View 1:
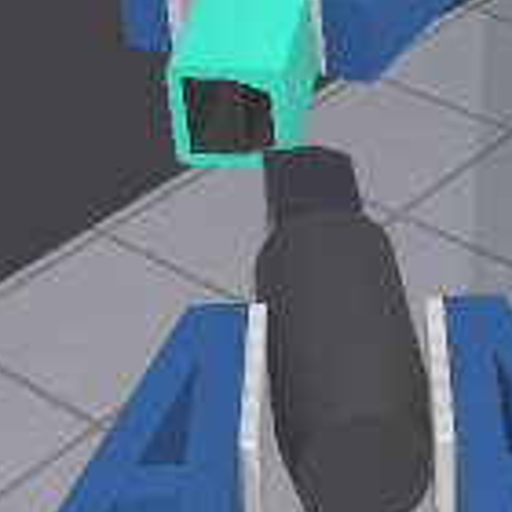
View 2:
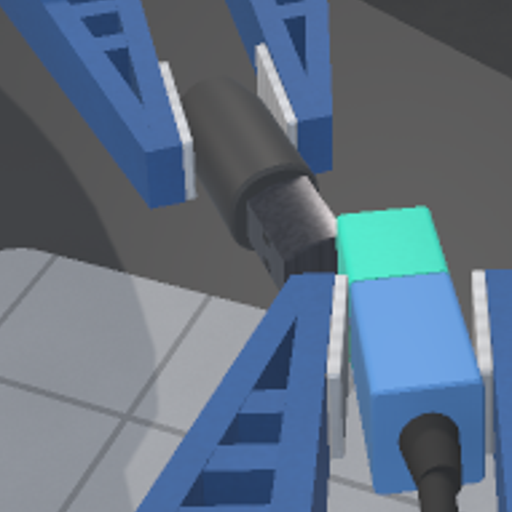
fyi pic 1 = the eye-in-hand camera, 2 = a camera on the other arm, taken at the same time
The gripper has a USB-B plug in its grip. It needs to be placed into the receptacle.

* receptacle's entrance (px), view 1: (229, 117)
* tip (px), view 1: (307, 185)
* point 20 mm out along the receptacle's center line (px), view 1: (173, 293)
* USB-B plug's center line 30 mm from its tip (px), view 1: (355, 426)
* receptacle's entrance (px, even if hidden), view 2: (384, 255)
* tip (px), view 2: (316, 272)
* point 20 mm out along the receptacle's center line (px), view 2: (363, 168)
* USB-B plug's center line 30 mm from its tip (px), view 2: (224, 128)
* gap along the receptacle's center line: 3.8 mm
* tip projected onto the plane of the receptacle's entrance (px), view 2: (319, 291)
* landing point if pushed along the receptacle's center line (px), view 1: (315, 154)

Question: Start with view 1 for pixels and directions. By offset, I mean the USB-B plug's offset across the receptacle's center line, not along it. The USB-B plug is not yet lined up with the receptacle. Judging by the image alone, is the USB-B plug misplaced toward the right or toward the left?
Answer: Toward the right

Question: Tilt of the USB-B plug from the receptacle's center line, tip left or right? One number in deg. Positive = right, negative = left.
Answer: -14

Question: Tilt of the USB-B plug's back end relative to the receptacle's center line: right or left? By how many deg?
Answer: right, 14°

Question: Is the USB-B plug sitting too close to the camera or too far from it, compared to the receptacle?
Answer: Too far

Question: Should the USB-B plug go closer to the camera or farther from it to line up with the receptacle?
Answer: Closer

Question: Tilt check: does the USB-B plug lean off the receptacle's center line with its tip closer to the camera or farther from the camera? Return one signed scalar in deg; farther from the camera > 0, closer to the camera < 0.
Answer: +14

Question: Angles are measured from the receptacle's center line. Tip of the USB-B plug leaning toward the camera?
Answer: No

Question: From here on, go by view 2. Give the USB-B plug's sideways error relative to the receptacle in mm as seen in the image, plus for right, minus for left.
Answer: -7.6 mm
